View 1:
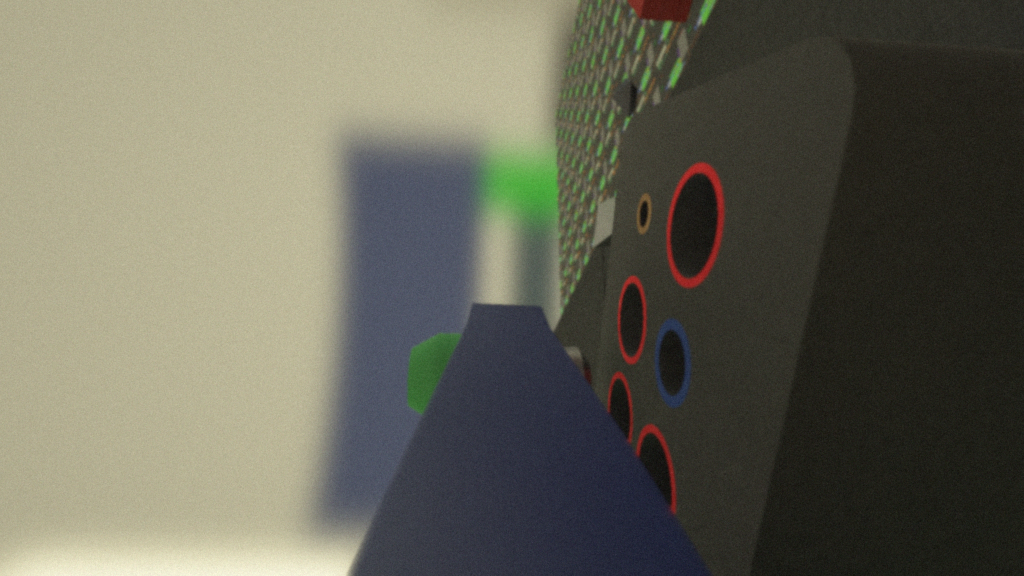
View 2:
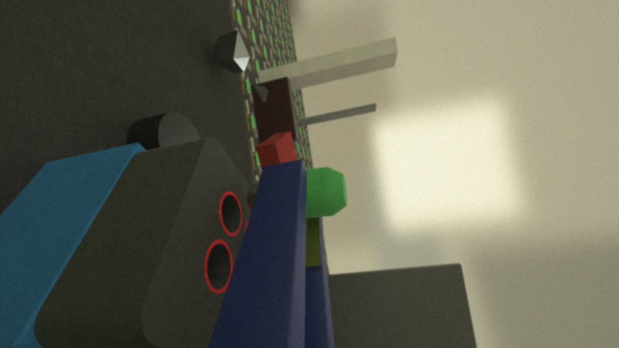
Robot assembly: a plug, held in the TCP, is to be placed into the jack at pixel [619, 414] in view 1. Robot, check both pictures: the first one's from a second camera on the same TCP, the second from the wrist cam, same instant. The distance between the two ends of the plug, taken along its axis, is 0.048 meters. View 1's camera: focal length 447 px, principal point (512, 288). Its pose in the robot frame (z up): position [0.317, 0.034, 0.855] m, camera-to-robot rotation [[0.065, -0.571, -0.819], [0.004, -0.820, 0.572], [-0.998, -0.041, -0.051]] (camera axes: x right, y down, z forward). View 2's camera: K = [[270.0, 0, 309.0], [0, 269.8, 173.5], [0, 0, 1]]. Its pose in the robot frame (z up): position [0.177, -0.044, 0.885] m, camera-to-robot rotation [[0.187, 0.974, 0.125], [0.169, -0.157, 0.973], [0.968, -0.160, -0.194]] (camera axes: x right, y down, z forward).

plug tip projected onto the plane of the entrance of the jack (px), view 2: (239, 201)
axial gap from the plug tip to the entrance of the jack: 7 mm
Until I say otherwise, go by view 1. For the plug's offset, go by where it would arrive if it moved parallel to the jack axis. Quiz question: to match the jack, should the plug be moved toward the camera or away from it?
Toward it
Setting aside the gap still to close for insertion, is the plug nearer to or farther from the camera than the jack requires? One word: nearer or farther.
farther
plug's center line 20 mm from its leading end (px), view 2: (289, 195)
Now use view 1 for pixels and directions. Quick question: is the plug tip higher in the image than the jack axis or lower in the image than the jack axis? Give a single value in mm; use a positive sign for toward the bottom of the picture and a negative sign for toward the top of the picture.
-9
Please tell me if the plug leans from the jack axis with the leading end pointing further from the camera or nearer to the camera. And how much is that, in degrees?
2.9 deg further
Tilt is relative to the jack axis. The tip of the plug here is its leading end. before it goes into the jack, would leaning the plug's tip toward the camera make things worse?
no
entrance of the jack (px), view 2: (231, 213)
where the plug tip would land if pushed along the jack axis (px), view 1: (611, 381)
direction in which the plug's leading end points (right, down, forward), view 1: [0.99, 0.04, 0.10]
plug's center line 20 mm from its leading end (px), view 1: (514, 378)
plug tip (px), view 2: (252, 199)
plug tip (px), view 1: (585, 380)
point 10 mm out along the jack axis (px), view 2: (250, 210)
